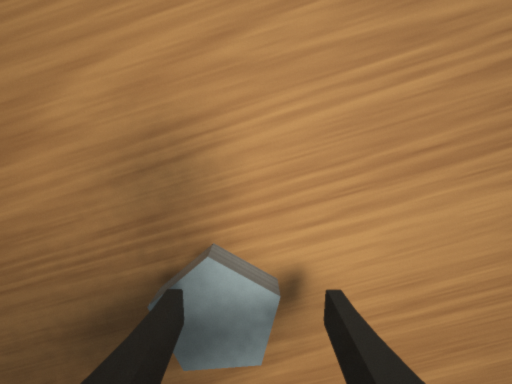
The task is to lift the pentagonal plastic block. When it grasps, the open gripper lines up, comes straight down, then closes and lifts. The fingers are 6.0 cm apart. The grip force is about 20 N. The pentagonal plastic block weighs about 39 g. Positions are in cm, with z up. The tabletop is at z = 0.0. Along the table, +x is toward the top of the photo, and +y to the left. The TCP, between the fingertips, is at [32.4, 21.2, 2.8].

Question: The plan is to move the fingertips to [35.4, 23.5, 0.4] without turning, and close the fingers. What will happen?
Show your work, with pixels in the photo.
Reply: Open fingertips: [147, 220] and [267, 220]
Their height above the table: 0.4 cm
Way in: clear.
Between the pads: nothing. They close 0.5 cm to the side of it.
Answer: The fingers miss it, and close on air.
